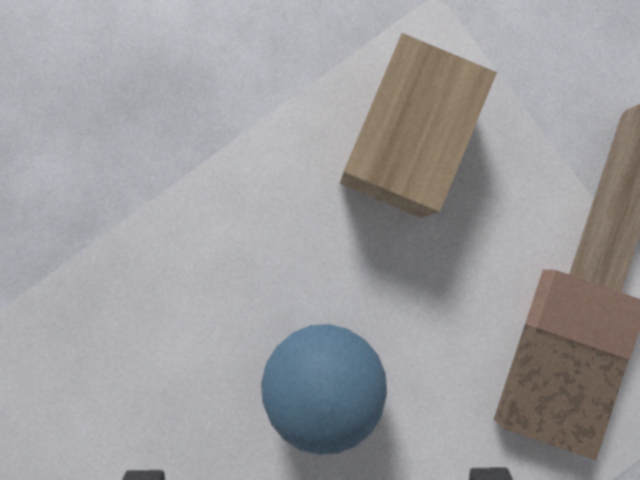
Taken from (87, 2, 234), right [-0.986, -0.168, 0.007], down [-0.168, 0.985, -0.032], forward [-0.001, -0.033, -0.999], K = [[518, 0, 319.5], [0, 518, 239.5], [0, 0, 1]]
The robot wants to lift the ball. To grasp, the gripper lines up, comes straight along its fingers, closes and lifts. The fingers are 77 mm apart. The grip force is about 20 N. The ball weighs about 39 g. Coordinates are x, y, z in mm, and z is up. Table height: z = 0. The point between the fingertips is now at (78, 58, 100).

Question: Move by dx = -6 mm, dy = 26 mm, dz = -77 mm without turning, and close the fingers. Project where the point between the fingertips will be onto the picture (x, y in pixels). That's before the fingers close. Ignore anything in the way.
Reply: (320, 462)

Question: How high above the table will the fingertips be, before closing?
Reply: 22 mm

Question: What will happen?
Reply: The fingers miss it, and close on air.

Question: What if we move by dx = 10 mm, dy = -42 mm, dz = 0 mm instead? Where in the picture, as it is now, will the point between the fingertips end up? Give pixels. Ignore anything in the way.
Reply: (308, 309)

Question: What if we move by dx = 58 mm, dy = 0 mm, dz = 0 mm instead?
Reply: (92, 439)

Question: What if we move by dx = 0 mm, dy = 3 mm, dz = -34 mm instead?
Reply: (315, 441)

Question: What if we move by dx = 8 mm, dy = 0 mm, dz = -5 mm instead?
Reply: (288, 465)

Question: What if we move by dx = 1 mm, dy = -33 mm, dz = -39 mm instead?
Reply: (330, 327)
